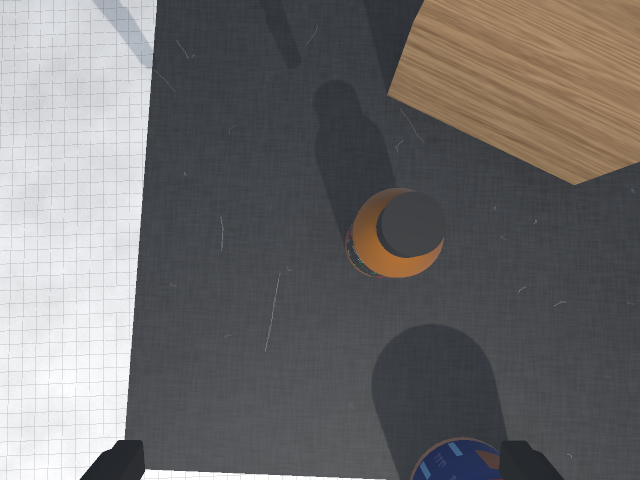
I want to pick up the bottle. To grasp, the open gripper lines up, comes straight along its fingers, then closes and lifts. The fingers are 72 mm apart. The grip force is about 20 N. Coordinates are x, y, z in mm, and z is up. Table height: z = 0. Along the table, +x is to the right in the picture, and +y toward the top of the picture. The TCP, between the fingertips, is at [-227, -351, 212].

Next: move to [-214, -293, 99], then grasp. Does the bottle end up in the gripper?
No

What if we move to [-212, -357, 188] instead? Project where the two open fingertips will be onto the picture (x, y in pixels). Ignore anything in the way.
[241, 444] and [520, 444]

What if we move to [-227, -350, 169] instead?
[203, 395] and [440, 395]
